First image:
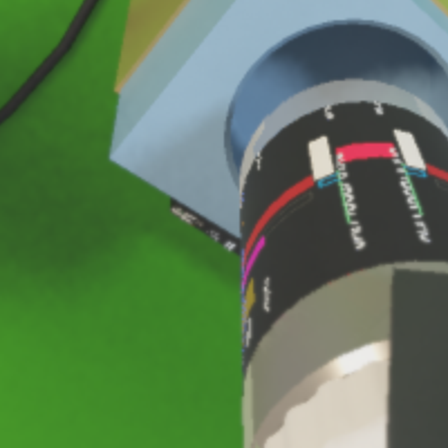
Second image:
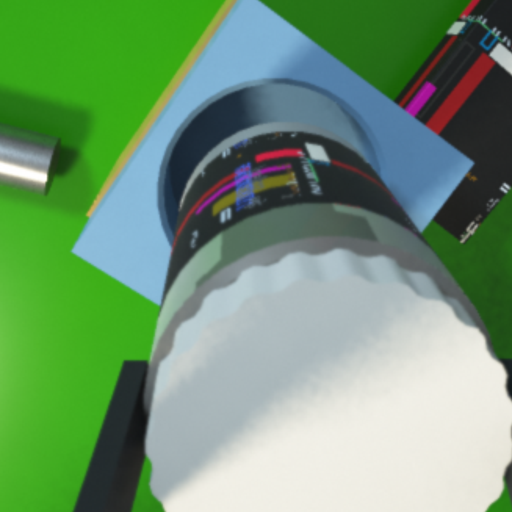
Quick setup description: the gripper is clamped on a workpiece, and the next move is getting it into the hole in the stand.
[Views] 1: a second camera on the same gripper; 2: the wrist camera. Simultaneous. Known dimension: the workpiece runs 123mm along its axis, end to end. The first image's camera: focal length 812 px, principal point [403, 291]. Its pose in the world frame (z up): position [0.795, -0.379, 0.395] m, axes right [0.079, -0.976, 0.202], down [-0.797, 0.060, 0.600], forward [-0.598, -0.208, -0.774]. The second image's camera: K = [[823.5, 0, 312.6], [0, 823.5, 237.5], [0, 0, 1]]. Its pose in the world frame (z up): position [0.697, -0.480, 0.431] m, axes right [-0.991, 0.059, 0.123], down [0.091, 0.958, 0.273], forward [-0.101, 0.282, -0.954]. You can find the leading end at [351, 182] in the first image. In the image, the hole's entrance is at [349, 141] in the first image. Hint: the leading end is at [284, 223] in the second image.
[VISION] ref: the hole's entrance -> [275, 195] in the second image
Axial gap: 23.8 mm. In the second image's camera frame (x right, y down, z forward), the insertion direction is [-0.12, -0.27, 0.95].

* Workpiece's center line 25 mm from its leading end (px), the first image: [362, 227]
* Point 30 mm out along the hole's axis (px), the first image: [365, 190]
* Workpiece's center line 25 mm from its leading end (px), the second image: [290, 251]
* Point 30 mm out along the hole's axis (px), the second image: [283, 218]
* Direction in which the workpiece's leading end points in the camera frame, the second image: [-0.10, -0.31, 0.95]
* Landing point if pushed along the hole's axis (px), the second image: [277, 205]
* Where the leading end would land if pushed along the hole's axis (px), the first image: [339, 143]
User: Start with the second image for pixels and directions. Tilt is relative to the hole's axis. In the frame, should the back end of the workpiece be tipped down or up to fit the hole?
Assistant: up
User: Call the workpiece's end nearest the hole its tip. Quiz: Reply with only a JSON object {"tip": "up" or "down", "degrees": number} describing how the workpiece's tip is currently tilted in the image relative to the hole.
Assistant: {"tip": "up", "degrees": 2.2}
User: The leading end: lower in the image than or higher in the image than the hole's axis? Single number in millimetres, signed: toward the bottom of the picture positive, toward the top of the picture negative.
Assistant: 3.2
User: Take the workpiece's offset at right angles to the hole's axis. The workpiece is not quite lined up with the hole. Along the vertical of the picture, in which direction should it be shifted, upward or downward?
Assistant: Upward
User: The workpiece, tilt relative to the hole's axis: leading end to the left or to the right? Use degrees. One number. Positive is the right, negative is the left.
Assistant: 1.4
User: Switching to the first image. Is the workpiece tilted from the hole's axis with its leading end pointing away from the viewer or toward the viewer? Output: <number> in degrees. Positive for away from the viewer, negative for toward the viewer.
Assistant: 2.1
